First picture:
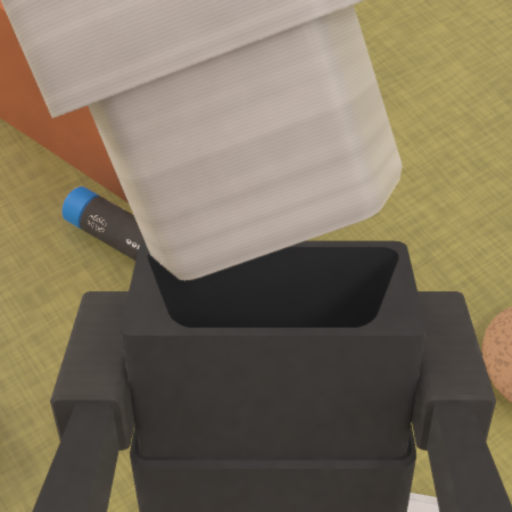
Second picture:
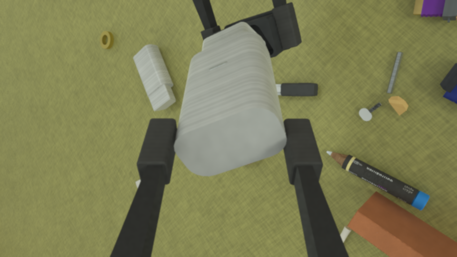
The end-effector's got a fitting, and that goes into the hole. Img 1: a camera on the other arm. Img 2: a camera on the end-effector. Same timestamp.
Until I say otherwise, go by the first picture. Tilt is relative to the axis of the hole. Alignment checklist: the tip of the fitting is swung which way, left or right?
right
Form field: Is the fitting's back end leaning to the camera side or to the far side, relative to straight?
The back end leans 20° to the far side.
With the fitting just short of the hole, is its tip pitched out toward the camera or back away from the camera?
Out toward the camera
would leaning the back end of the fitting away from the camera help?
no
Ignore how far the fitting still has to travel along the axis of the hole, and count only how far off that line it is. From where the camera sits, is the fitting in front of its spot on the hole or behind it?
in front
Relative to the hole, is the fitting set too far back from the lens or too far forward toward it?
Too far forward toward the lens, 4.0 mm.
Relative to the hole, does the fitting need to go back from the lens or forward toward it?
Back from the lens, 4.0 mm.
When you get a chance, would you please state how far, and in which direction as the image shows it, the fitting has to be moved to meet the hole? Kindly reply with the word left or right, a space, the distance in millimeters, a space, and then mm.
left 0.7 mm
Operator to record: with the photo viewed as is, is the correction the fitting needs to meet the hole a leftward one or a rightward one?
Leftward
